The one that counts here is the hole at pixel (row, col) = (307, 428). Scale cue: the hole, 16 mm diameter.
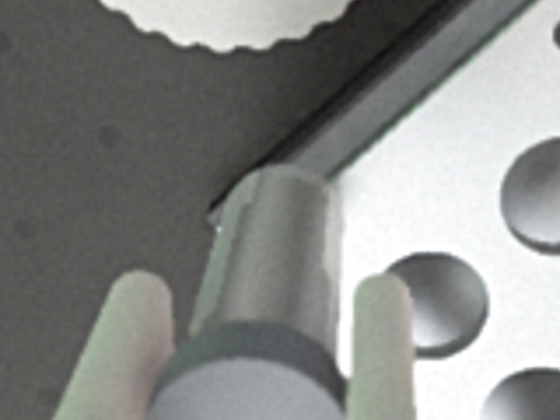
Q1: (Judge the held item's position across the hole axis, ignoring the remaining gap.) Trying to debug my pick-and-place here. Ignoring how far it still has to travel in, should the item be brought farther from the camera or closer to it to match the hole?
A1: Farther
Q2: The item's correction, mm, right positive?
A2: 18 mm
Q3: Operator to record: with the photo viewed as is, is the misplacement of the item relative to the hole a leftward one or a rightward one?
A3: Leftward
